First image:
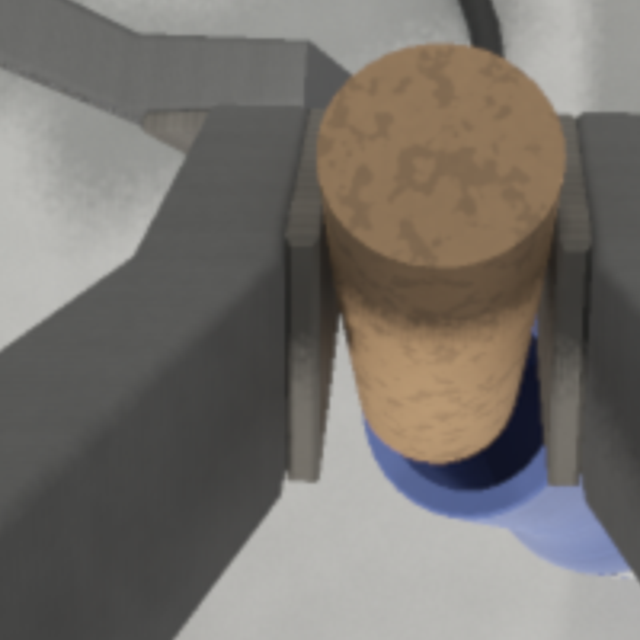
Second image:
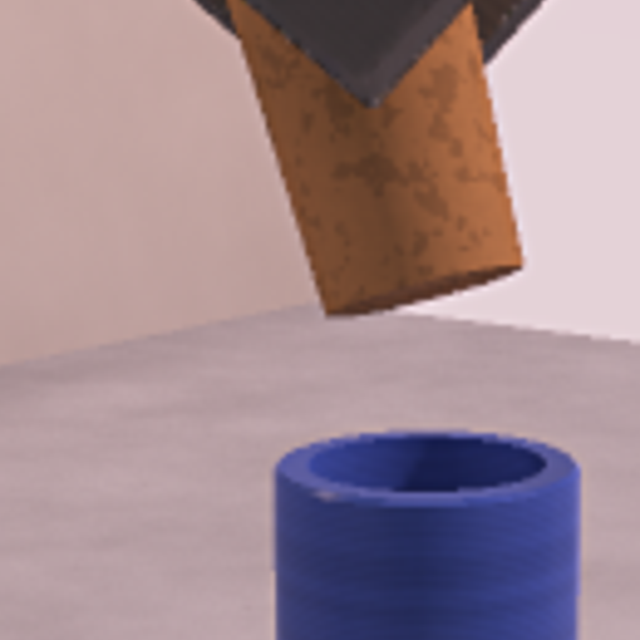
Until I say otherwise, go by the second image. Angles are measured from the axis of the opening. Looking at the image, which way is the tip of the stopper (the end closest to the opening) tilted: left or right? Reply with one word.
right
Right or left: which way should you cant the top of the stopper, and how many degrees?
Right, 14 degrees
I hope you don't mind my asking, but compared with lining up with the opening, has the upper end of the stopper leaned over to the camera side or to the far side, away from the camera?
Far side
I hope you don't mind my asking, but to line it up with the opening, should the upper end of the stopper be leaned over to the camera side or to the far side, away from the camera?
Camera side
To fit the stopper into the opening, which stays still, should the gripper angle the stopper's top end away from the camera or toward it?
Angle the top end 15 degrees toward the camera.
